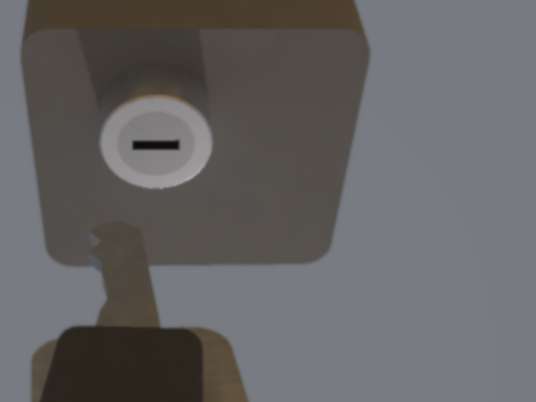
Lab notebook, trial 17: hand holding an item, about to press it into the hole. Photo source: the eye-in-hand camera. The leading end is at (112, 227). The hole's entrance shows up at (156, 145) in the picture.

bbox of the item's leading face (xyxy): [104, 221, 120, 233]
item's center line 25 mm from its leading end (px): (124, 310)
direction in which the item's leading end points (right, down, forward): [-0.14, -0.59, 0.80]
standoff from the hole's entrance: 3.0 cm
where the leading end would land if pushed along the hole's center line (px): (114, 116)
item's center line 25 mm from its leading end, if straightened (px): (110, 343)
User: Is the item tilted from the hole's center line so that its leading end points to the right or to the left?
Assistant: left
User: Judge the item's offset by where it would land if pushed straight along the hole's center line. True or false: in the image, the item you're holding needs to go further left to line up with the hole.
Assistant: False
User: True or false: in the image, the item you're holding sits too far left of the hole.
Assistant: True
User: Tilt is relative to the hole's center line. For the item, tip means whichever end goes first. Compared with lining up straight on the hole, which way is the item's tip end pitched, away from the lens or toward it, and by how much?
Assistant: Away from the lens, 14°
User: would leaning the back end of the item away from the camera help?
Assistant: yes
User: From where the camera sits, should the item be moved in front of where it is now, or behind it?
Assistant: behind
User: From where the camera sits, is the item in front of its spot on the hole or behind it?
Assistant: in front
